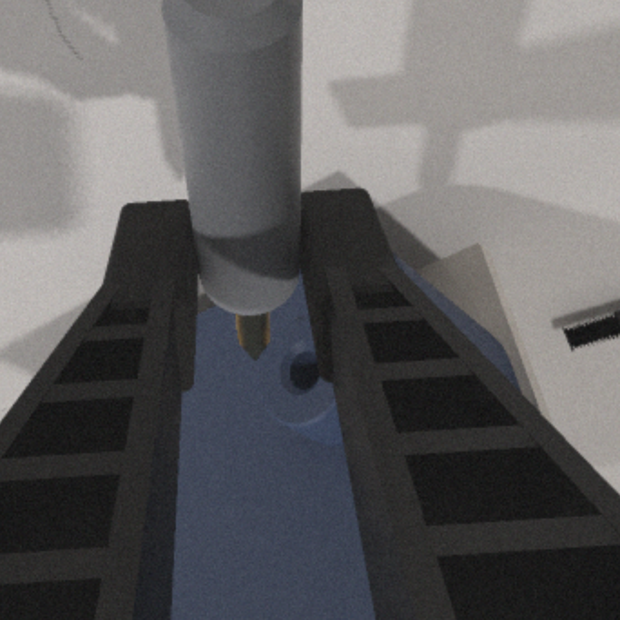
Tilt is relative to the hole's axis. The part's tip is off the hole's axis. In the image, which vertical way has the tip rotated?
Down

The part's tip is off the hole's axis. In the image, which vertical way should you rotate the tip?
Up

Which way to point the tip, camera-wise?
Toward the camera.

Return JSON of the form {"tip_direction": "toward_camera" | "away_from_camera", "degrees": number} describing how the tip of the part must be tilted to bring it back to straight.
{"tip_direction": "toward_camera", "degrees": 27}

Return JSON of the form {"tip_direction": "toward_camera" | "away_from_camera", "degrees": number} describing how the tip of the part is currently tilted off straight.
{"tip_direction": "away_from_camera", "degrees": 27}

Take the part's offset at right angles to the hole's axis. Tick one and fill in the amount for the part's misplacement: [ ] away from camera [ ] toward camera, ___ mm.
Away from camera, 2 mm

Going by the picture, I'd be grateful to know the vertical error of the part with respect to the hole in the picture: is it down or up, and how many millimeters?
Down, 2 mm
